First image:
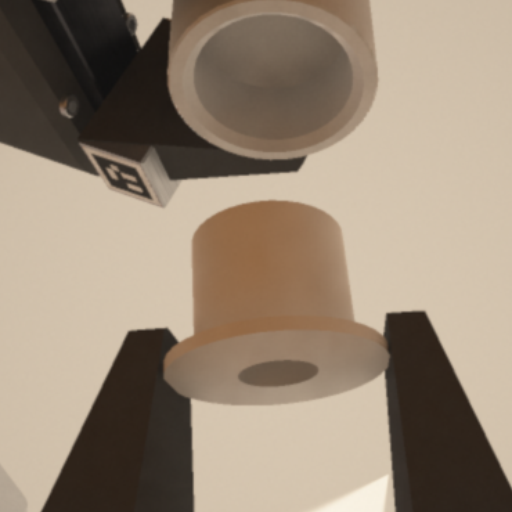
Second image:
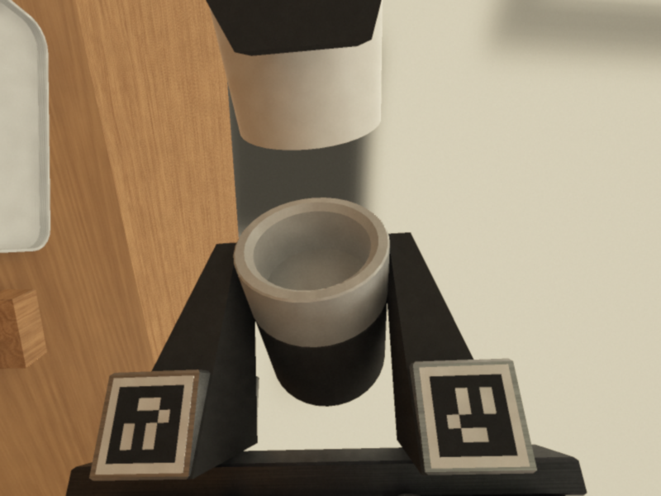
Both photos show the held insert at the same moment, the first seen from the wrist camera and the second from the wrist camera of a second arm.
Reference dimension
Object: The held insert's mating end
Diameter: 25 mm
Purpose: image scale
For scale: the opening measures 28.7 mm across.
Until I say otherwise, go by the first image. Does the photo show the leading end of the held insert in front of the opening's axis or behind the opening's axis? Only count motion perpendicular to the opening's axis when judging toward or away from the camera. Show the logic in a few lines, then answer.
The first image: leading end at (267, 245), opening at (274, 92)
The second image: leading end at (310, 121), opening at (310, 240)
Let g be the gap along the axis, d the offset away from the first image's camera, and s the offset to the right in the first image
s ≈ -1.6 mm
In the first image it looks 23.4 mm out along the axis: 0.71 g + 0.71 d + 0.01 s = 23.4
In the second image it looks 3.2 mm across the axis (right is positive): 0.96 d + 0.27 s = 3.2
Solving: g = 29.2 mm, d = 3.8 mm
Answer: behind
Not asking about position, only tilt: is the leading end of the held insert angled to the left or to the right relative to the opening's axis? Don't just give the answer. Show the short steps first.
Leading end at (267, 245)
20 mm back along its center line: (277, 358)
If it were straight, that would be at (269, 358)
The difference has a component of 7.6 px to the right
At about 6.57 px/mm, that's 7.6 / 6.57 = 1.2 mm
Its back end leans asin(1.2 / 20) = 3° that way, so its leading end points to the left
Answer: left
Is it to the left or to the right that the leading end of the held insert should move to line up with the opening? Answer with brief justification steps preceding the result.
Leading end at (267, 245), opening at (274, 92)
Gap along the axis ≈ 29.4 mm
Pushed straight in, it lands at (265, 107)
Its miss has a component of 8.6 px to the left
Scale that way ≈ 5.49 px/mm
Offset = 8.6 / 5.49 = 1.6 mm
Answer: right
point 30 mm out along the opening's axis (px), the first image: (277, 235)
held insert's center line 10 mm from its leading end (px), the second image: (303, 58)
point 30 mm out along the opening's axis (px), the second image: (291, 115)
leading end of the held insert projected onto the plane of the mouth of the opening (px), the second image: (325, 245)
